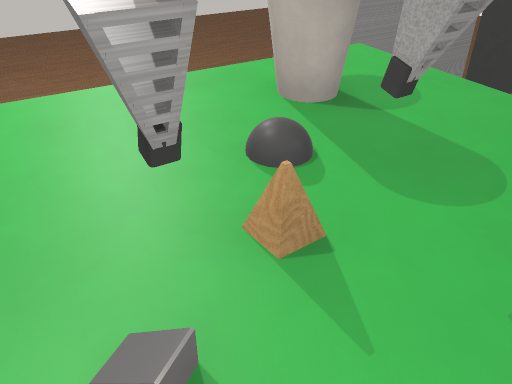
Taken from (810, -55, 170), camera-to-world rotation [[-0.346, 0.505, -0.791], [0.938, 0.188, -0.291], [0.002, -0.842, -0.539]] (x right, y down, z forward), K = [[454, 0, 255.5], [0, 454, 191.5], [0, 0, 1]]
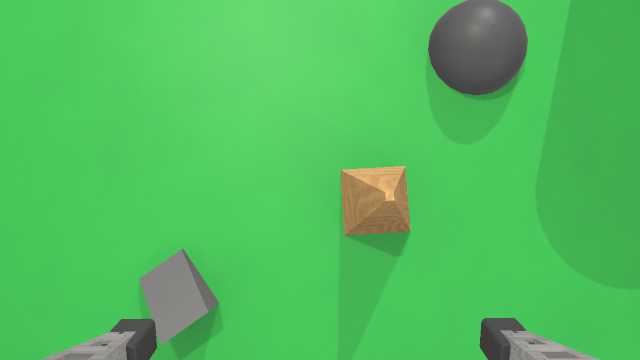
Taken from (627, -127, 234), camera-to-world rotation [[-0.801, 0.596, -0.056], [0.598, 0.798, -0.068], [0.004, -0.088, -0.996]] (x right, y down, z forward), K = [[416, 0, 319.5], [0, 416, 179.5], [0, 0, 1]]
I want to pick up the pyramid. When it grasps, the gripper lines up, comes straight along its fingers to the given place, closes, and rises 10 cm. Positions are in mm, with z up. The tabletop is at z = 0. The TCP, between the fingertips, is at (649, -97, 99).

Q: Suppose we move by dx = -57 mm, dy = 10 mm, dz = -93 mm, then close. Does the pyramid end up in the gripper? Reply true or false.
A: false

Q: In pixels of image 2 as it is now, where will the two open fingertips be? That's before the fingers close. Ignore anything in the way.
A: (319, 236) and (506, 236)

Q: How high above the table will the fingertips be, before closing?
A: 6 mm

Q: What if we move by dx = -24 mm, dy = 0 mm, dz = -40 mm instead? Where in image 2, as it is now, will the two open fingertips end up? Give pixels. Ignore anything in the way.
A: (242, 270) and (488, 270)

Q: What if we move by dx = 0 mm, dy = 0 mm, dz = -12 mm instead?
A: (170, 324) and (466, 323)
